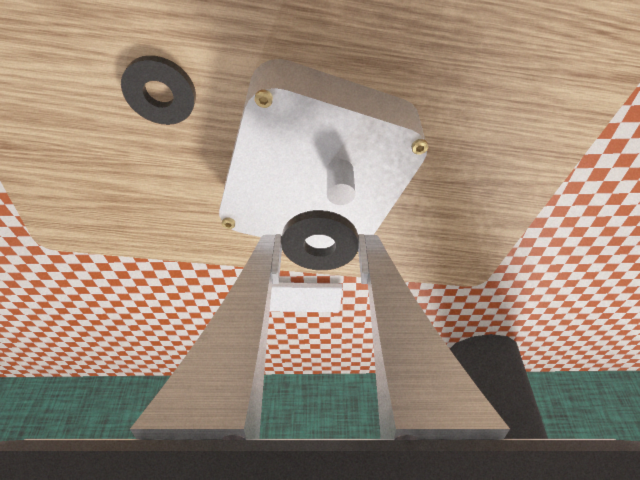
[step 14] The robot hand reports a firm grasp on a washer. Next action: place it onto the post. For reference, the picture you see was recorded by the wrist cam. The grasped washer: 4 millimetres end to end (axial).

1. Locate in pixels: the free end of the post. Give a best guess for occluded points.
(341, 194)

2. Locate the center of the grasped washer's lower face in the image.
(320, 237)

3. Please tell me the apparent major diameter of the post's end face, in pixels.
29

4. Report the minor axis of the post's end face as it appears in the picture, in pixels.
21

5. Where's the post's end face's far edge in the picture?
(341, 205)

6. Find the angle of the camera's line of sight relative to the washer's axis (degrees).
47

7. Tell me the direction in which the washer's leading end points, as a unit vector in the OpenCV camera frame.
[0.04, -0.73, 0.68]

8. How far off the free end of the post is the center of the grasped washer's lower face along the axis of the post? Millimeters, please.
19 mm

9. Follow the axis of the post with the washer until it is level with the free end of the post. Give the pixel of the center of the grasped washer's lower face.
(320, 200)

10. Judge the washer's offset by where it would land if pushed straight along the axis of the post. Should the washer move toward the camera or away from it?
toward

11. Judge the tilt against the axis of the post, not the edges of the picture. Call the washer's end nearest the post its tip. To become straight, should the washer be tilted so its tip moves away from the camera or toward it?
It should be tilted so its tip moves toward the camera.

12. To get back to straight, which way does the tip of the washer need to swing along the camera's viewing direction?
Toward the camera

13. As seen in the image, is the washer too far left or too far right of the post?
Too far left
